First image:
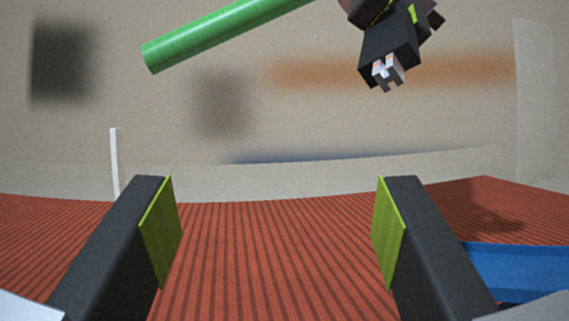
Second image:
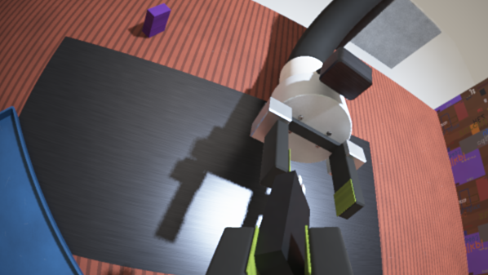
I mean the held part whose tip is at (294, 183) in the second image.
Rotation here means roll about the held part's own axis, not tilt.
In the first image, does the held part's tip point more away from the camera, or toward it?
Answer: Toward

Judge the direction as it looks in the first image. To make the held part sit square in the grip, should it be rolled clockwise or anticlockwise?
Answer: Anticlockwise
